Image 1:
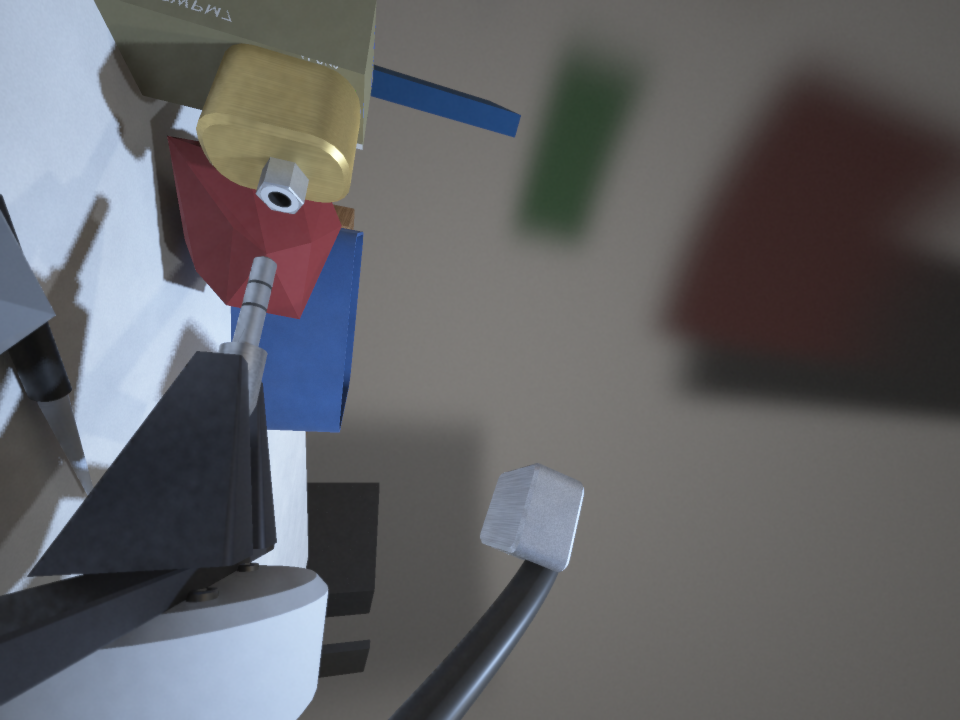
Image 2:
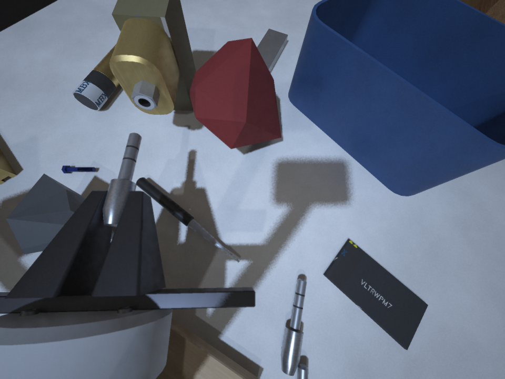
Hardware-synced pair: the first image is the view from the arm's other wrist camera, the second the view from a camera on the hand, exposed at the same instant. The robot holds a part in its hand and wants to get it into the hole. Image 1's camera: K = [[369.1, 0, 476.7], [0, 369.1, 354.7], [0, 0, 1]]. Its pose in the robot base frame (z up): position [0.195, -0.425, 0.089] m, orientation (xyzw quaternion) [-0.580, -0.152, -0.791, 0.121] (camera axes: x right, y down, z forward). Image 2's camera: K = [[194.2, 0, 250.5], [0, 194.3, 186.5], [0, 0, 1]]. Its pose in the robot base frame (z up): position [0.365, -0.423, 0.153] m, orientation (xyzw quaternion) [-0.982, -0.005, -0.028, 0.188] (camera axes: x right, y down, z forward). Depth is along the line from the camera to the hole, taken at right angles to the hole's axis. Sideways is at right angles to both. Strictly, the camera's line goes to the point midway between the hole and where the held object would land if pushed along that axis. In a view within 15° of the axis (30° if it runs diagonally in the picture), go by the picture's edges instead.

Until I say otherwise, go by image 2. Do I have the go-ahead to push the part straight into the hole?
Yes. It's lined up and straight, so guide it straight in.
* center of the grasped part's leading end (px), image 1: [266, 260]
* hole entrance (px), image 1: [279, 199]
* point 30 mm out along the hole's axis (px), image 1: [261, 276]
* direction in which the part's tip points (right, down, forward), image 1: [-0.01, -0.93, 0.37]
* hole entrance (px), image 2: [144, 102]
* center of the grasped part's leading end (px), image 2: [135, 135]
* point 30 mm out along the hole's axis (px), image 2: [134, 143]
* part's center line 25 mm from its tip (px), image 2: [126, 174]
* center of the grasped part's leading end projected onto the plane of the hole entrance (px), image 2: [144, 102]
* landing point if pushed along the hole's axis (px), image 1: [280, 199]
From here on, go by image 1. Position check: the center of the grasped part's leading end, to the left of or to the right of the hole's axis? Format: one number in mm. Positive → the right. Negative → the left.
0.2
